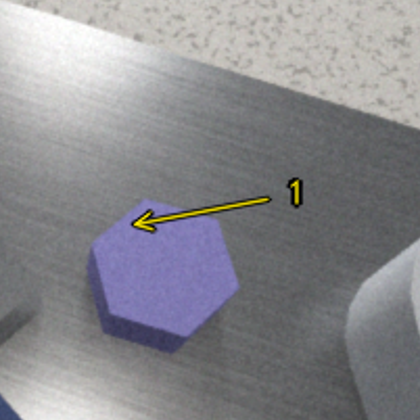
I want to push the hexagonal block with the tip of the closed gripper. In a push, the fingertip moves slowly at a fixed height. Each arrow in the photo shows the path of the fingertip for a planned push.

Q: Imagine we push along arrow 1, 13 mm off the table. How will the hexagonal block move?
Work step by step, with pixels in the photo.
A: The push goes from (267, 199) to (135, 224).
In the photo, it goes mostly left.
The center of mass is at (158, 277).
The push's line passes above the center of mass.
Pushing left, above the center of mass, turns it counterclockwise.
Answer: It slides, and turns counterclockwise by about 35° (seen from above).
